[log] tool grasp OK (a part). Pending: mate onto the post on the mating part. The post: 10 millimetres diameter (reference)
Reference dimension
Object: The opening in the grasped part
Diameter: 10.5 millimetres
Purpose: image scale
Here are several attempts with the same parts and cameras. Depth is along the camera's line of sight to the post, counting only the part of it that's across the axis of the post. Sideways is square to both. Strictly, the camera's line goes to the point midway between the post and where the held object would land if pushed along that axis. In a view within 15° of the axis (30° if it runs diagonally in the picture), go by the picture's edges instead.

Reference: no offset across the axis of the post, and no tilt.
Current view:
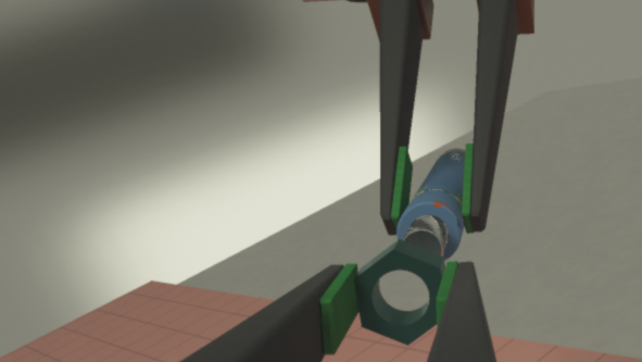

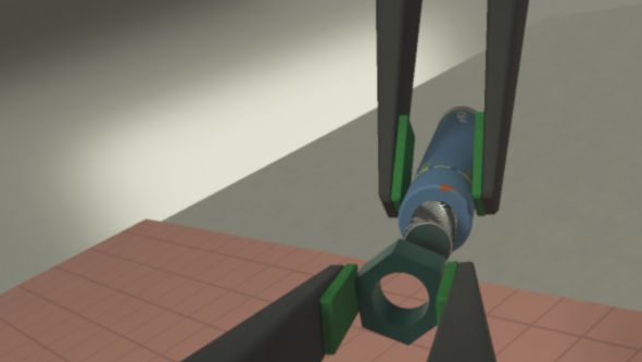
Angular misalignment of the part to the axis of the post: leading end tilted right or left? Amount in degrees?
2° right
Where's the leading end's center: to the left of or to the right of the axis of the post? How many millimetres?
2 mm left
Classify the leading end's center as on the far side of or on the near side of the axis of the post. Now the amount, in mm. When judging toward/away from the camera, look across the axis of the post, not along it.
8 mm to the far side
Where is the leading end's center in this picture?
[407, 283]
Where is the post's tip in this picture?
[427, 246]
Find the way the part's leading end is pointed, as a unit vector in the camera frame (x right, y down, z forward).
[0.02, -0.25, 0.97]

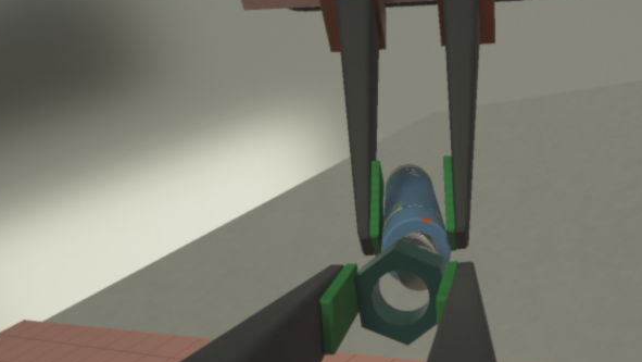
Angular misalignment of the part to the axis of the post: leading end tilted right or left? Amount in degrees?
8° right
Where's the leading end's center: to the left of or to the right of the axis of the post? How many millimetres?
3 mm left
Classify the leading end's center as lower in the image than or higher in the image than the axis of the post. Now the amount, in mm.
0 mm
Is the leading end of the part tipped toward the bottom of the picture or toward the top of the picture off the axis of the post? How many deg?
1° up
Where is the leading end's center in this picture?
[406, 284]
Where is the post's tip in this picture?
[418, 269]
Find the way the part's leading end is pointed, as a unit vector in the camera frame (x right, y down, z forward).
[-0.01, -0.17, 0.99]

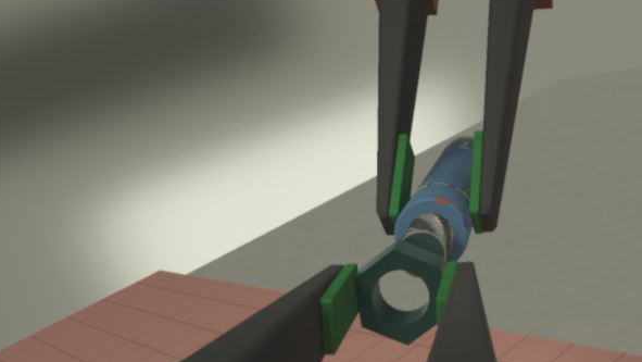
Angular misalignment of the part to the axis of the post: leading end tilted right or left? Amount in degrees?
1° left
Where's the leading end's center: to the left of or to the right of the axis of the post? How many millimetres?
0 mm
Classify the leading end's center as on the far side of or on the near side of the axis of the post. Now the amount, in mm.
6 mm to the far side
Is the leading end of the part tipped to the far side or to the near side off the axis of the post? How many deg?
1° to the far side
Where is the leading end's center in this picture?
[406, 284]
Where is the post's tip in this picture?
[421, 255]
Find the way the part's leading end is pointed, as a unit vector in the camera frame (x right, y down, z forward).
[-0.01, -0.17, 0.99]
